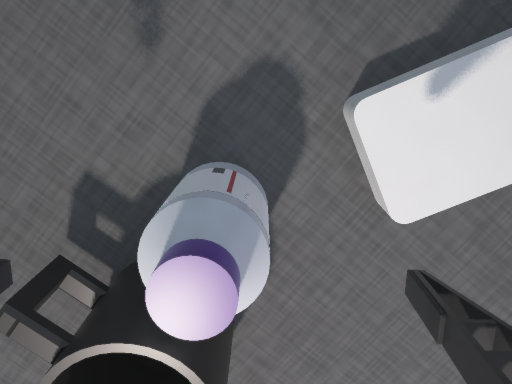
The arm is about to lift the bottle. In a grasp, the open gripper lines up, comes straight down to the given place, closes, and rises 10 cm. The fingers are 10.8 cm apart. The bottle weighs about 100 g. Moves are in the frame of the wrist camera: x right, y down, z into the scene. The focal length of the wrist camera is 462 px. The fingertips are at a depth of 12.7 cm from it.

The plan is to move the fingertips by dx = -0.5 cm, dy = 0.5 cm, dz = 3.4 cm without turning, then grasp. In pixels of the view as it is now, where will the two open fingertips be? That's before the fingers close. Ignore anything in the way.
[50, 269] and [360, 276]

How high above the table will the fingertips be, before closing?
7.3 cm

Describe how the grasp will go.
It's held firmly, and lifts cleanly.
